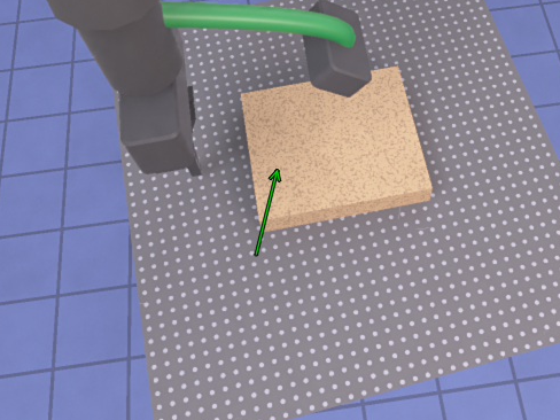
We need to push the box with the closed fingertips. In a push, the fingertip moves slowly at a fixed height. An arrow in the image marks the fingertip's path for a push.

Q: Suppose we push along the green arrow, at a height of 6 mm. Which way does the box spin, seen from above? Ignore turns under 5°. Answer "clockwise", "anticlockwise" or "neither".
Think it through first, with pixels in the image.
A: The push goes from (256, 254) to (277, 170).
In the image, it goes mostly up.
The center of mass is at (333, 145).
The push's line passes left of the center of mass.
Pushing up, left of the center of mass, turns it clockwise.
Answer: clockwise
